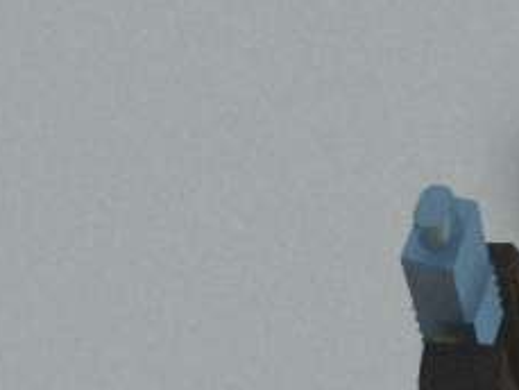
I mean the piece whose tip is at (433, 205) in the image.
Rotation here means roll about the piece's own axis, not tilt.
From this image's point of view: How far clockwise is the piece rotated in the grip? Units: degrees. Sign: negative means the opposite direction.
11.3
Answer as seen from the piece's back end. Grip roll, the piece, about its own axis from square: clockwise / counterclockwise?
Counterclockwise
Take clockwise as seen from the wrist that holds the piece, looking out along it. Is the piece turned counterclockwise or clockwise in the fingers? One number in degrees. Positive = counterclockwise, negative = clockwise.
11.3
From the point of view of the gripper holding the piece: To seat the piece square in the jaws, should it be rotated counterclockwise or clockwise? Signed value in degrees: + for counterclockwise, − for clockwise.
-11.3
